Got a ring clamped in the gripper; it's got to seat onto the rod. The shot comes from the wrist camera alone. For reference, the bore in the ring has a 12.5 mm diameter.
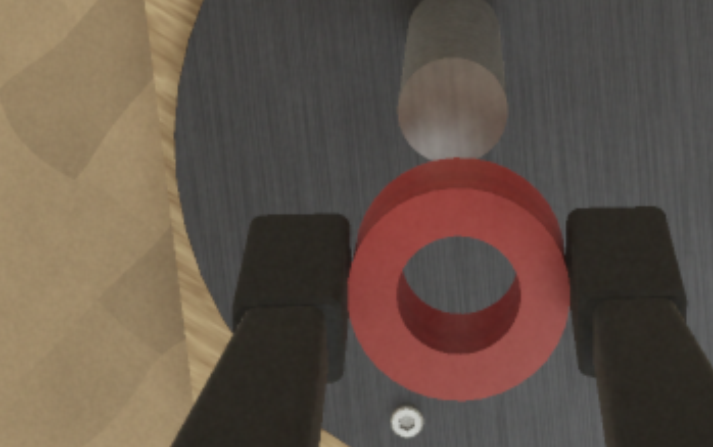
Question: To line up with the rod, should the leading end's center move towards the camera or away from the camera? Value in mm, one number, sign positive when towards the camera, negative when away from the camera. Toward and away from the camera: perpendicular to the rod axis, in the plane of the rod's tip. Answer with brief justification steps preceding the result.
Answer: Leading end at [460, 257], rod at [452, 111]
Gap along the axis ≈ 7.7 mm
Pushed straight on, it lands at [460, 232]
Its miss has a component of 121.1 px away from the camera
Scale that way ≈ 8.73 px/mm
Offset = 121.1 / 8.73 = 13.9 mm
Answer: 13.9

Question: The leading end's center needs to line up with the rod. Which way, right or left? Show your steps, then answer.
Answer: Leading end at [460, 257], rod at [452, 111]
Gap along the axis ≈ 7.7 mm
Pushed straight on, it lands at [460, 232]
Its miss has a component of 8.0 px right
Scale that way ≈ 9.06 px/mm
Offset = 8.0 / 9.06 = 0.9 mm
Answer: Left
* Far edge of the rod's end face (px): [452, 164]
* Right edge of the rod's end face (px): [507, 111]
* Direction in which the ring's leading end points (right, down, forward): [0.00, -0.15, 0.99]
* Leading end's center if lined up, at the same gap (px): [452, 131]
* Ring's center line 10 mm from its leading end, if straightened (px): [460, 294]
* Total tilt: 1°
